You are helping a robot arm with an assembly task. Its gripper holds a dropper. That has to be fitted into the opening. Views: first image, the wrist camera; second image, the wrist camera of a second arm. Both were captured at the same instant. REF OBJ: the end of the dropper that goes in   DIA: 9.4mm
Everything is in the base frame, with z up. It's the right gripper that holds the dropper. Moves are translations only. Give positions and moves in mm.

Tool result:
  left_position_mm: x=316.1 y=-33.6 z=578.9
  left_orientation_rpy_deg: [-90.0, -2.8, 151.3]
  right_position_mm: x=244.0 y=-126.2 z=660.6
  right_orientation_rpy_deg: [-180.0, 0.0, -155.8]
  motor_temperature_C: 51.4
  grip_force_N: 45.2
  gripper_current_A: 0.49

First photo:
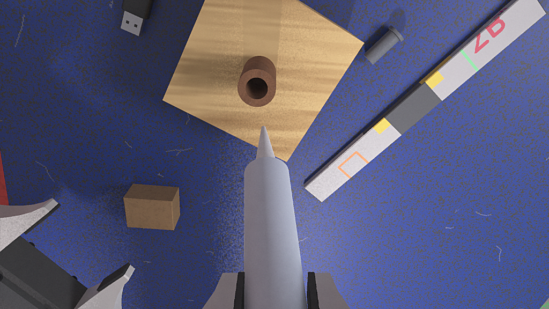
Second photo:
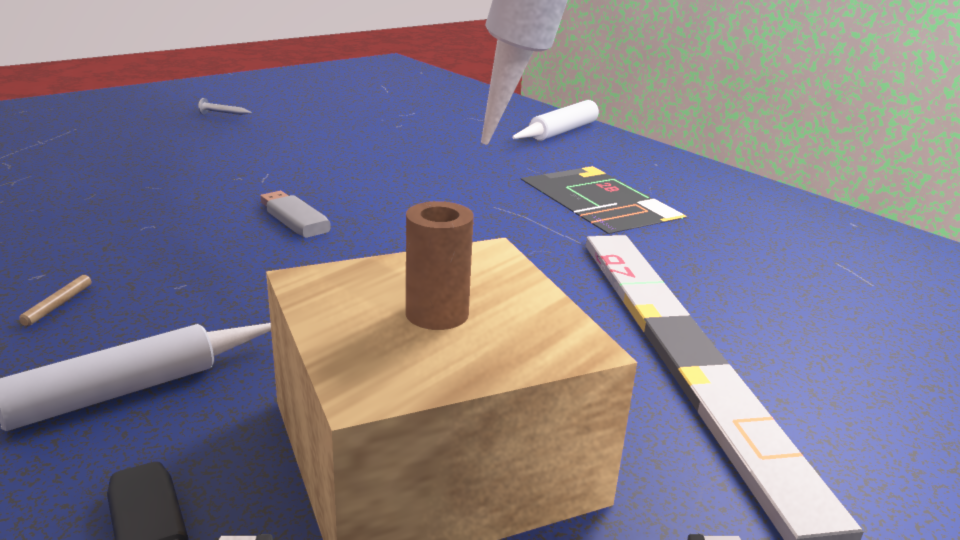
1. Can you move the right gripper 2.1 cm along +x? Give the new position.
x=265.0 y=-126.2 z=660.6
